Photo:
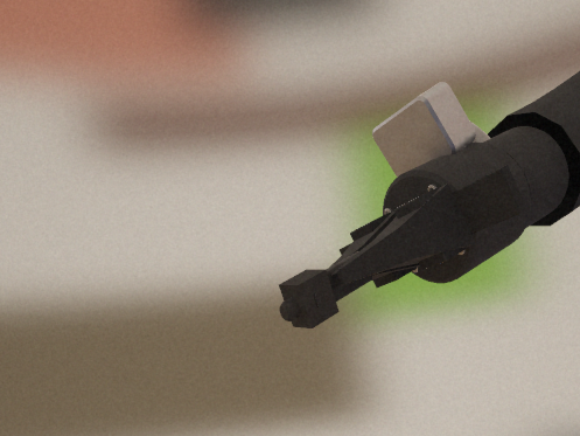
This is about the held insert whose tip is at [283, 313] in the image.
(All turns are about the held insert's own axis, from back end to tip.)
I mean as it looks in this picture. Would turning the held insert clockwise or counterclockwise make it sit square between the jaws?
counterclockwise
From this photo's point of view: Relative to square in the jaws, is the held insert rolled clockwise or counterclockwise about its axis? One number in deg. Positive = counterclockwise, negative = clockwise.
-16
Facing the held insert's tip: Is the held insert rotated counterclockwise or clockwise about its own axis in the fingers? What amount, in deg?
clockwise, 16°
